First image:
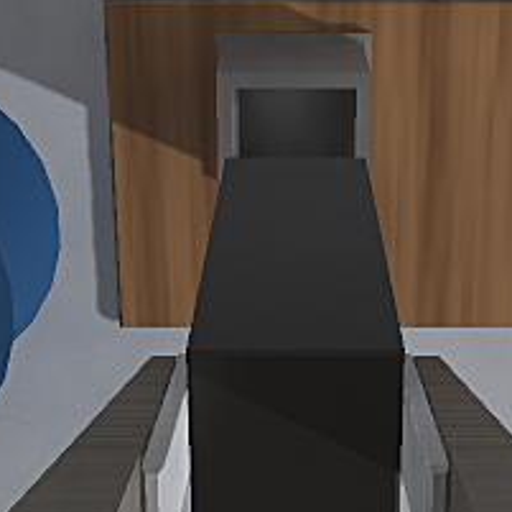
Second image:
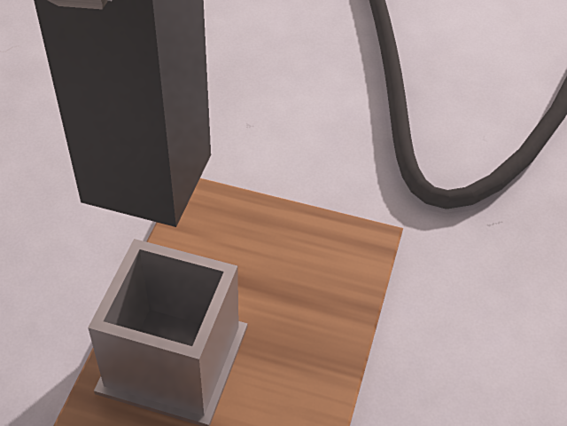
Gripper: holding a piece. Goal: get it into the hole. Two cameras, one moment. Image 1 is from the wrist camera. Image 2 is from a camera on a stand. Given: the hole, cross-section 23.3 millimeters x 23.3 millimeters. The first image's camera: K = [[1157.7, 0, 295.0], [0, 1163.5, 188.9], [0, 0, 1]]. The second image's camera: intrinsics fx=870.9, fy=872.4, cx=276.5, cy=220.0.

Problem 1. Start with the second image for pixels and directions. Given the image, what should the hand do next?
It's lined up and straight, so guide it straight in.
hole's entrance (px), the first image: (293, 148)
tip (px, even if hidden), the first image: (295, 222)
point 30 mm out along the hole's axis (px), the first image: (293, 198)
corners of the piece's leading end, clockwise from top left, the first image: (228, 159), (362, 159), (359, 283), (231, 283)
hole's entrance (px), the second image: (164, 295)
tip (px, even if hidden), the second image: (147, 179)
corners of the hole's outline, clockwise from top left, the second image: (139, 249), (224, 271), (192, 346), (103, 321)
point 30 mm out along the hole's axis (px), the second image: (154, 220)
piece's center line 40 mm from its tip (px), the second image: (127, 29)
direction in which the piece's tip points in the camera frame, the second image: [-0.02, 0.63, 0.78]
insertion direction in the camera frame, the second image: [-0.02, 0.63, 0.78]
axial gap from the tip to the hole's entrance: 43.3 mm
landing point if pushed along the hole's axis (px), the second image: (163, 294)
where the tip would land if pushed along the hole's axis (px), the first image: (295, 145)
